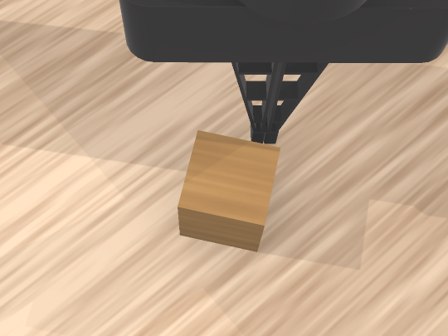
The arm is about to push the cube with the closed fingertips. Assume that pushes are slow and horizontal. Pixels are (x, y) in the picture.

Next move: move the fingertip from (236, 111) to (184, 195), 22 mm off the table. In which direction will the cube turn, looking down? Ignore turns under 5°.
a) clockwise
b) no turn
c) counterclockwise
c
